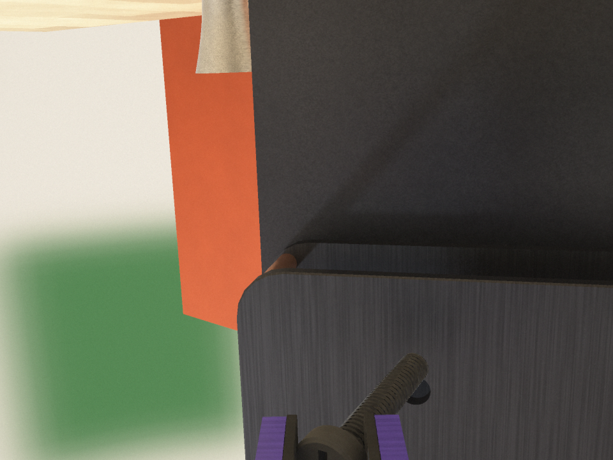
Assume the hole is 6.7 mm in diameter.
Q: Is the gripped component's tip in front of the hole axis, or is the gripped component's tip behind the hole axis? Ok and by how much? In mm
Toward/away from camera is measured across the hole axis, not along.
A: in front, 9.8 mm
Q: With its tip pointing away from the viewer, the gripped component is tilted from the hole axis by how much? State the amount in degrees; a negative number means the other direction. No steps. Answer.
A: -3
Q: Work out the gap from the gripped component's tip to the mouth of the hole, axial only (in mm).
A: 8.7 mm
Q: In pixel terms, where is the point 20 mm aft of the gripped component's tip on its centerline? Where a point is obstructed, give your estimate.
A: (374, 413)
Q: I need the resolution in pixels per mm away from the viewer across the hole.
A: 4.2
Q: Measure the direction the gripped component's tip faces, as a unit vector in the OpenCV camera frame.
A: [0.48, -0.24, 0.84]
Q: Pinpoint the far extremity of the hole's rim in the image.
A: (412, 404)
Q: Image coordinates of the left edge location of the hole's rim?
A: (399, 387)
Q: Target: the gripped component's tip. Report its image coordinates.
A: (415, 366)
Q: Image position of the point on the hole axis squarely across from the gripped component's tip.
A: (411, 410)
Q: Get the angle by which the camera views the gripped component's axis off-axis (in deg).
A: 32°
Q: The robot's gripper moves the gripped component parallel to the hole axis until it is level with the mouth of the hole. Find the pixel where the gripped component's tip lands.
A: (418, 348)
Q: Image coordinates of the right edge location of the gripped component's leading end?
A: (428, 371)
